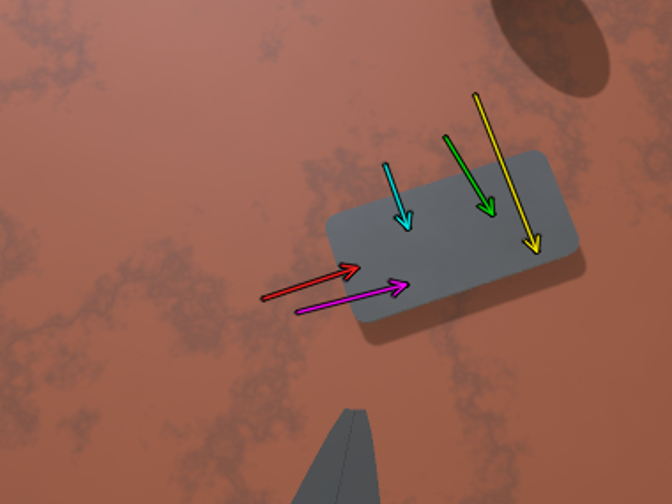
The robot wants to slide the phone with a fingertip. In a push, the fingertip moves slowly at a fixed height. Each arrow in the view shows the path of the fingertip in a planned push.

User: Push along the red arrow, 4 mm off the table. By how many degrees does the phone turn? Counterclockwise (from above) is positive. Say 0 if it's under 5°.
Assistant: 0
